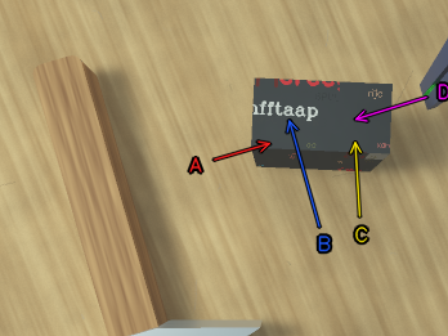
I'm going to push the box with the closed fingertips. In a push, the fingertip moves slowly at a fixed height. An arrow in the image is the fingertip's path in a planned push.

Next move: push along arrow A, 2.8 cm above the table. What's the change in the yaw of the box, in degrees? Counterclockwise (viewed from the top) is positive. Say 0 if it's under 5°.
0
